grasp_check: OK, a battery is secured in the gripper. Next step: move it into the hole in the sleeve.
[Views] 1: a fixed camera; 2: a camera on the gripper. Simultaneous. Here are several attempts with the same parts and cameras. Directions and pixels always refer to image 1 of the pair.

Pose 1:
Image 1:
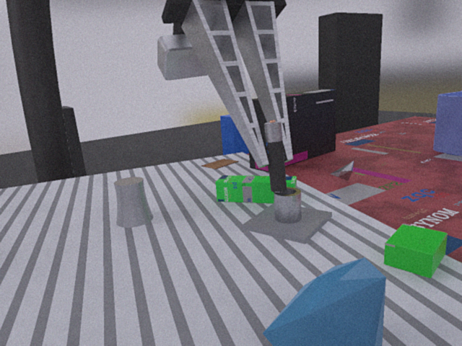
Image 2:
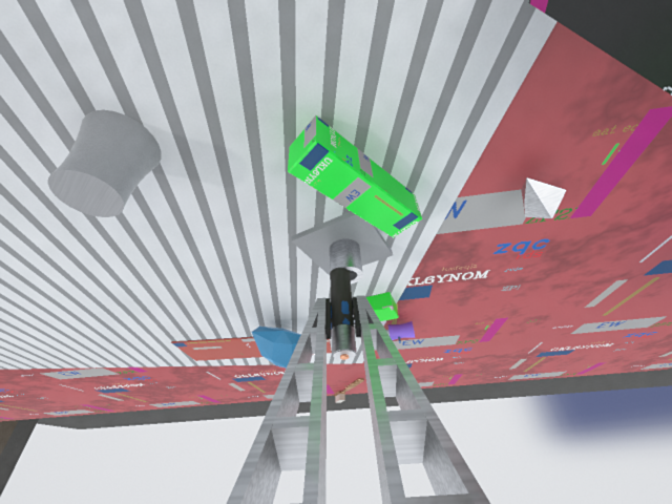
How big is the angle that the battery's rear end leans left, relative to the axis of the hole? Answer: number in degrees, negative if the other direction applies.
+3
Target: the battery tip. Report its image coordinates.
[278, 190]
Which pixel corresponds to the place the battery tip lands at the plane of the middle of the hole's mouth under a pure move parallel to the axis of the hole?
[278, 191]
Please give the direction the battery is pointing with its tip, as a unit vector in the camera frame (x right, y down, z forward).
[0.12, 0.97, 0.21]
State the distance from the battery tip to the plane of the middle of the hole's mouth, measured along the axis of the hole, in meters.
0.0005

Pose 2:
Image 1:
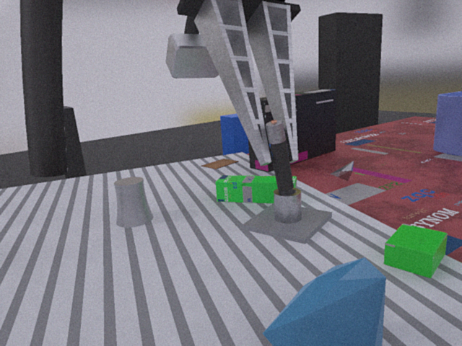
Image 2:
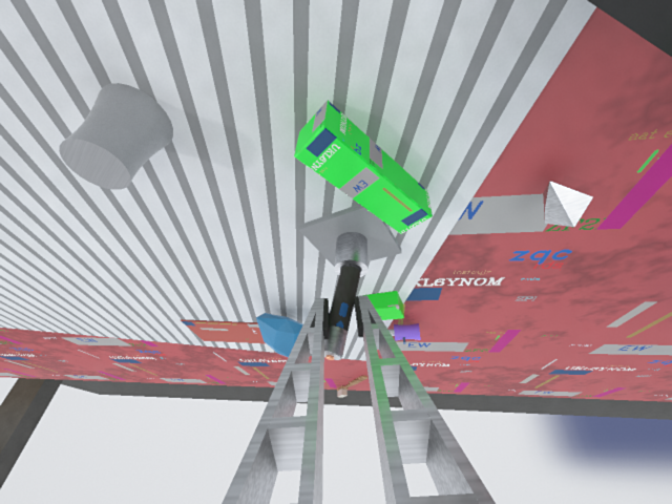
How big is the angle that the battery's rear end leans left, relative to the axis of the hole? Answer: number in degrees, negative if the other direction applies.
+7
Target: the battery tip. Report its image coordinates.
[285, 188]
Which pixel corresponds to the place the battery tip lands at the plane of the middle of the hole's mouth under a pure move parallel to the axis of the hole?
[285, 190]
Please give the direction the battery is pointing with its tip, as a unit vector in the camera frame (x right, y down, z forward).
[0.22, 0.91, 0.36]
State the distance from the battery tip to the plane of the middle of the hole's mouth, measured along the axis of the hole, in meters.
0.0020

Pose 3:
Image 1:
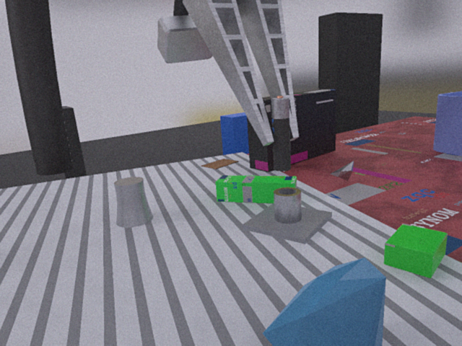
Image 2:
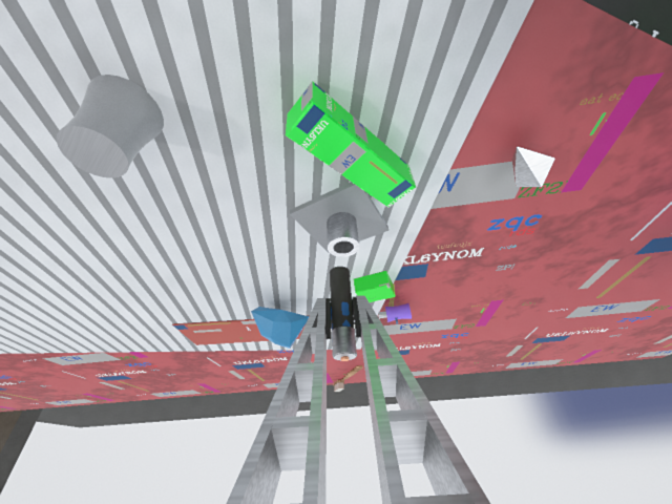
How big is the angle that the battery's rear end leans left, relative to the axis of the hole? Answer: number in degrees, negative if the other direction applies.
0
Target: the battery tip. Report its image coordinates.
[282, 169]
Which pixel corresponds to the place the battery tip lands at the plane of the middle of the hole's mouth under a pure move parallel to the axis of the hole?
[283, 192]
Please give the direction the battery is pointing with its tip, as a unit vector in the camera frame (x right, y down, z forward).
[0.07, 0.96, 0.28]
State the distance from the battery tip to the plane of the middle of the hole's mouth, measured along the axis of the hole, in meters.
0.0154

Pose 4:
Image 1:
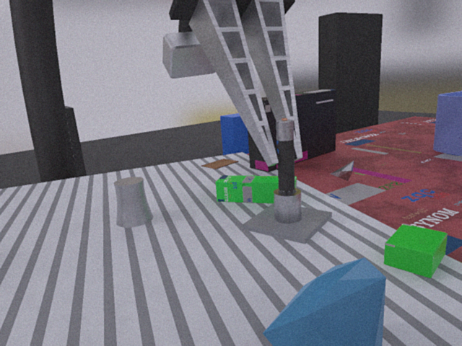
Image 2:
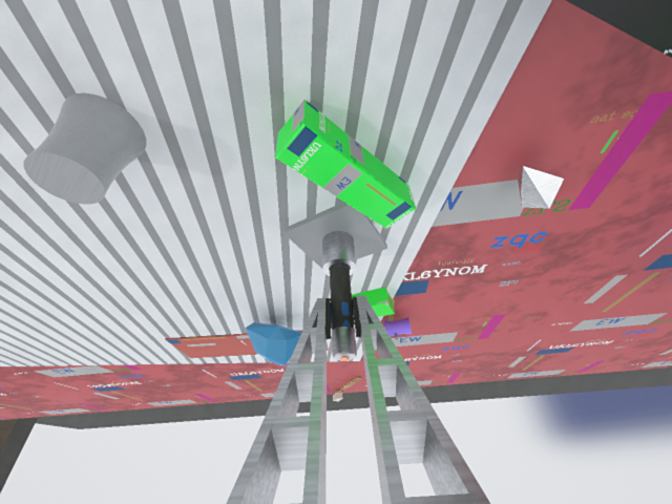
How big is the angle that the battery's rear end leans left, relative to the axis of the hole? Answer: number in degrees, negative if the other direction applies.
0
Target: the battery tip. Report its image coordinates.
[286, 188]
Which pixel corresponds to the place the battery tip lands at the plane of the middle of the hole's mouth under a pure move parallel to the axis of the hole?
[286, 191]
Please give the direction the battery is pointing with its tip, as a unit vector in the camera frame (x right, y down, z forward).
[0.07, 0.96, 0.28]
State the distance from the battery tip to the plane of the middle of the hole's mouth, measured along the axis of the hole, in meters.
0.0018

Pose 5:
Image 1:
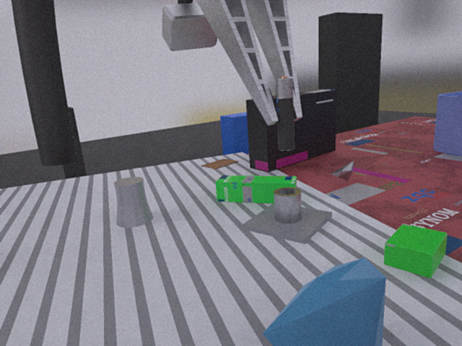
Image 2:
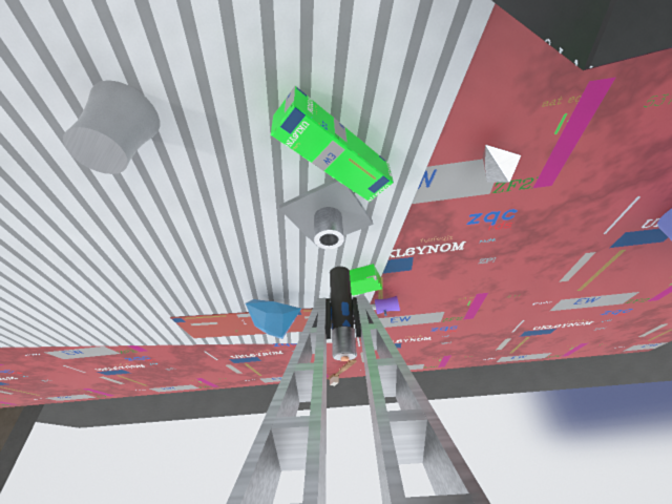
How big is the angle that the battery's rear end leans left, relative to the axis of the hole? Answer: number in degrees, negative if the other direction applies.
0
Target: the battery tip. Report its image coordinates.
[286, 149]
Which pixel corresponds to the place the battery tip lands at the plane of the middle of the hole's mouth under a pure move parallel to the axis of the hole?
[287, 187]
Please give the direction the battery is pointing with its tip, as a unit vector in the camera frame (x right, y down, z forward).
[0.08, 0.96, 0.28]
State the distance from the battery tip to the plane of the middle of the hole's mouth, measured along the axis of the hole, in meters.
0.0263

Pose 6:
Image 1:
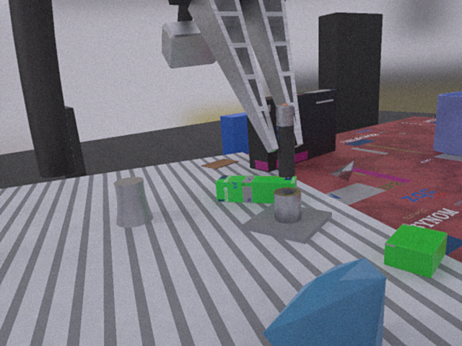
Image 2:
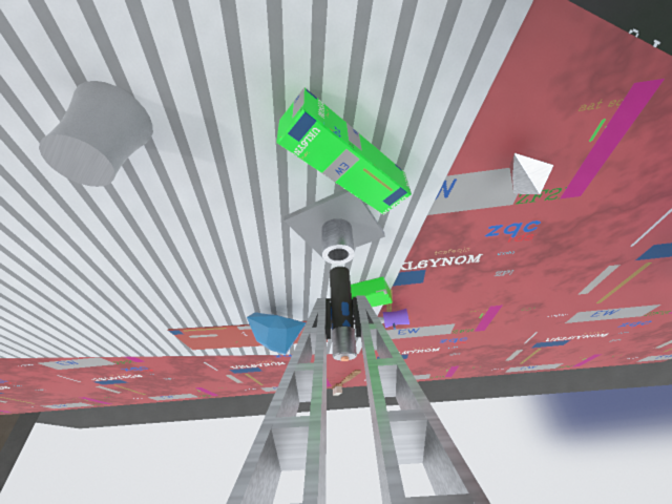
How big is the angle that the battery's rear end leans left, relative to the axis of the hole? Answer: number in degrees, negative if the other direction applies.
0
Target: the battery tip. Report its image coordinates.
[286, 175]
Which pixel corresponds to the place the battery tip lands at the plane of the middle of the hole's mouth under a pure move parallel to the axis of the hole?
[287, 191]
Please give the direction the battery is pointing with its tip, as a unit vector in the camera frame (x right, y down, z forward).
[0.07, 0.96, 0.28]
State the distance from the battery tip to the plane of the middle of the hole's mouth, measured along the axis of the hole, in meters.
0.0106
